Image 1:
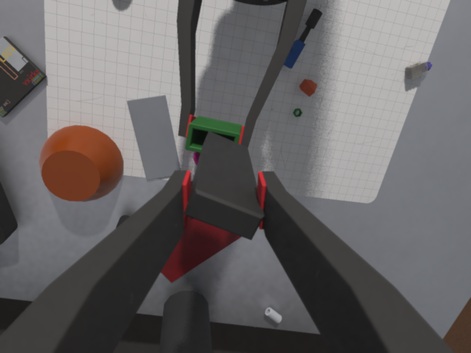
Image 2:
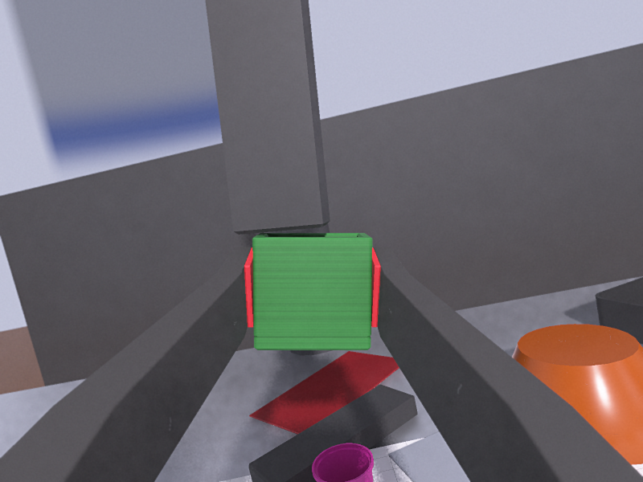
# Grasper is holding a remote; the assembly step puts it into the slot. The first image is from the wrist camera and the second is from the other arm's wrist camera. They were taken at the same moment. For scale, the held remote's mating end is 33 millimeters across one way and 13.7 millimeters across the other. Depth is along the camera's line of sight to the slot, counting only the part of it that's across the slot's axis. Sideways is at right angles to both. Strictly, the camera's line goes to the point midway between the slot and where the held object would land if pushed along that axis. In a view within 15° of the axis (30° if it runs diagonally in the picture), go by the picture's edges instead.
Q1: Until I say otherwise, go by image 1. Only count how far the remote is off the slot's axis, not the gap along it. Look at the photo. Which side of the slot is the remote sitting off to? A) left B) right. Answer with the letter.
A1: B
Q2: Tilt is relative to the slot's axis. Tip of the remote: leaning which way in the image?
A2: Left
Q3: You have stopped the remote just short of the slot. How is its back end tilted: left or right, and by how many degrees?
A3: Right, 6°
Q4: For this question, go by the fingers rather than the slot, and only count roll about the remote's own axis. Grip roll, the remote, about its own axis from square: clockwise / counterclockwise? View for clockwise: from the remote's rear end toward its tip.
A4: Clockwise
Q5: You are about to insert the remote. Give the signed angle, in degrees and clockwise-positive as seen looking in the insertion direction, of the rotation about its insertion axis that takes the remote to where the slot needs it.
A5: -13°
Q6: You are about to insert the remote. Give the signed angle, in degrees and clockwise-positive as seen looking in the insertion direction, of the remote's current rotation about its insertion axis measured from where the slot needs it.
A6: +13°
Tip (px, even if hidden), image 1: [224, 146]
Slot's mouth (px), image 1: [212, 142]
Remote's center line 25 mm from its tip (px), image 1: [224, 156]
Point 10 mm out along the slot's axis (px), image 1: [210, 145]
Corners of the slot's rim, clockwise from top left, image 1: [192, 128], [234, 137], [231, 155], [189, 146]
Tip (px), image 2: [283, 229]
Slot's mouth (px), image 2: [312, 235]
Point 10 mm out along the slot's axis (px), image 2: [312, 207]
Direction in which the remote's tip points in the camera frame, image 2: [0.10, 0.99, 0.10]
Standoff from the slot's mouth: 0.19 cm
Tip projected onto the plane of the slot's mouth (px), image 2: [283, 234]
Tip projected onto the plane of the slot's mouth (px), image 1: [225, 146]
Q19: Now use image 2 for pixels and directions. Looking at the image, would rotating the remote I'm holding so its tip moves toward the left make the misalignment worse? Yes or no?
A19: No
